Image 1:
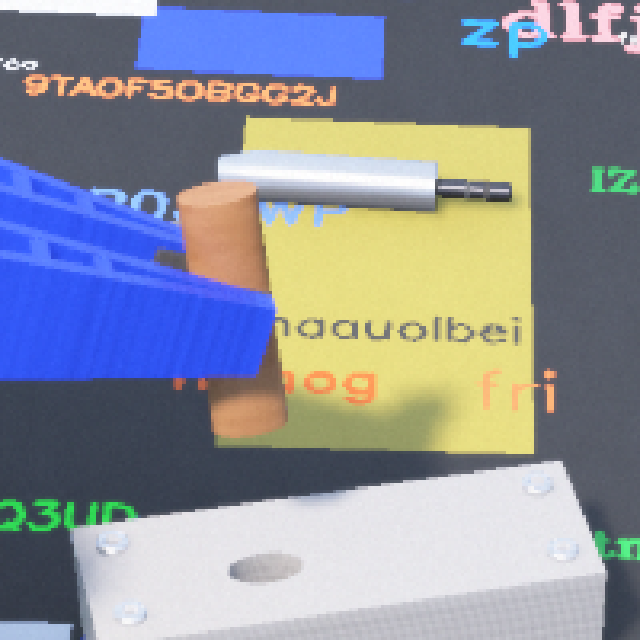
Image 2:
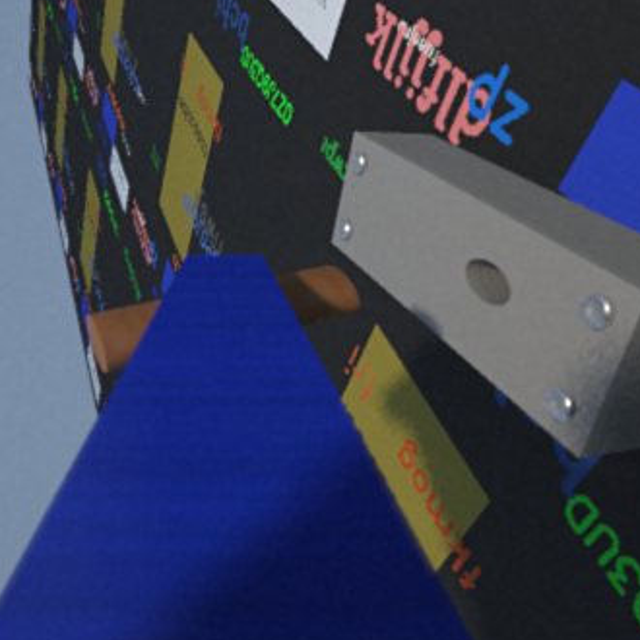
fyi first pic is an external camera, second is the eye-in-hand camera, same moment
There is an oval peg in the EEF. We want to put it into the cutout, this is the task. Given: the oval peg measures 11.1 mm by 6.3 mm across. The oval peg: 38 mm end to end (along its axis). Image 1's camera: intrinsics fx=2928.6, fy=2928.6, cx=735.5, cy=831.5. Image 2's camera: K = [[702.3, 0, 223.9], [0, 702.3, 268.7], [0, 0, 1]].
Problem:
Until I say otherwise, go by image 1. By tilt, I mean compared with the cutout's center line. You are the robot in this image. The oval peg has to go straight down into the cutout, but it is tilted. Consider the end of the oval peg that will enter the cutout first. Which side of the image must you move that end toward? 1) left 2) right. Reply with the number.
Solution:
1
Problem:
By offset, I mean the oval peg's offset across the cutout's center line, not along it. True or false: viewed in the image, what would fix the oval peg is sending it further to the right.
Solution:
True
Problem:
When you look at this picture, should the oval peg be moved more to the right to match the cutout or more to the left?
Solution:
right
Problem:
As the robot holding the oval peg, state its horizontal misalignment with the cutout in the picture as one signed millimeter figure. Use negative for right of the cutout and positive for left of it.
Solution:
+1.1 mm
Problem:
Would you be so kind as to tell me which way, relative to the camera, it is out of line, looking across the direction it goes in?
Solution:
Toward the camera
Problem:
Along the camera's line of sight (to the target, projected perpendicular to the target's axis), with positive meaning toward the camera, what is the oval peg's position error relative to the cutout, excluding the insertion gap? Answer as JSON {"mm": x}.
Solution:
{"mm": 0.8}
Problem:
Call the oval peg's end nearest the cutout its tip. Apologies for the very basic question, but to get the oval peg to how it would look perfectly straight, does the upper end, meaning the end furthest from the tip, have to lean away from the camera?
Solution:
No
